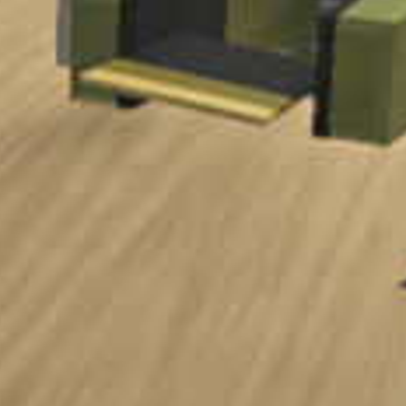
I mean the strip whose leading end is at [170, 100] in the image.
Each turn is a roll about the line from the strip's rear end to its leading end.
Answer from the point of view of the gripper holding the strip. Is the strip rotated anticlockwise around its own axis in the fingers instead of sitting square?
yes

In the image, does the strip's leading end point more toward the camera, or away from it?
toward
